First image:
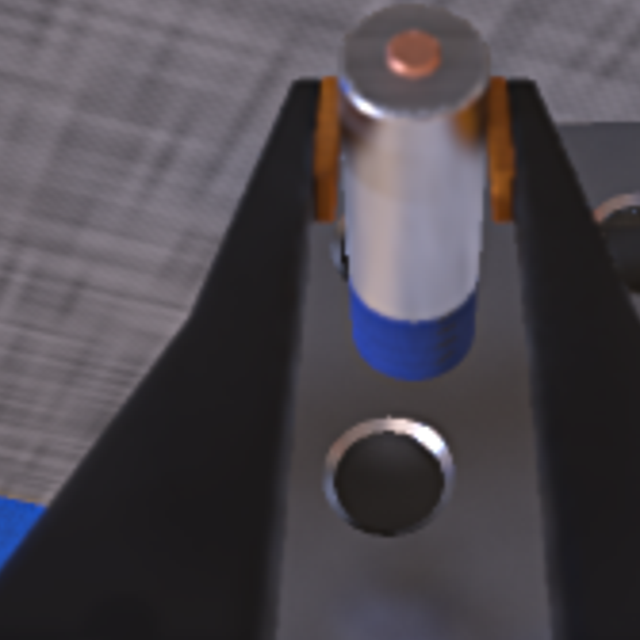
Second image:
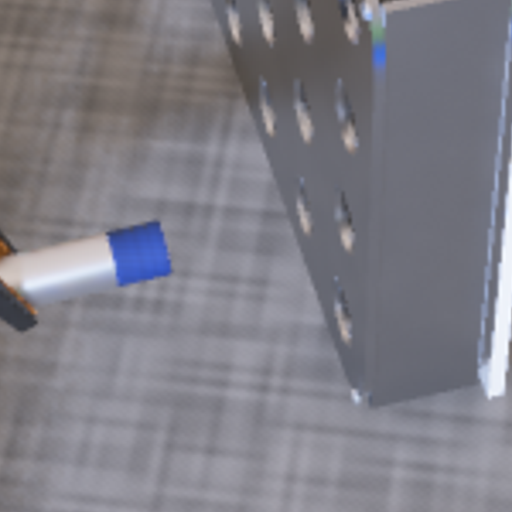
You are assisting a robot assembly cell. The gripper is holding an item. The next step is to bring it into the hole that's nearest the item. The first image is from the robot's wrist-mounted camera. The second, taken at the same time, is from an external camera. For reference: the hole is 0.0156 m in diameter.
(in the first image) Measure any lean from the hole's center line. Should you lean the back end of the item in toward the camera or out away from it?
toward
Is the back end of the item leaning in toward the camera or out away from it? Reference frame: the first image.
away
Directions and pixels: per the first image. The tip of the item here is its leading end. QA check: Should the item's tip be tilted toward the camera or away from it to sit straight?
The tip should be tilted 2° away from the camera.
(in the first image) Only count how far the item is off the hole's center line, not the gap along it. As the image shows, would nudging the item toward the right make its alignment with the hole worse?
Yes
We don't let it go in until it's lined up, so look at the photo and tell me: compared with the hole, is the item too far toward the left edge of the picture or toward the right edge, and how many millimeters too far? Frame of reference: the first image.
Toward the right edge, 3.5 mm
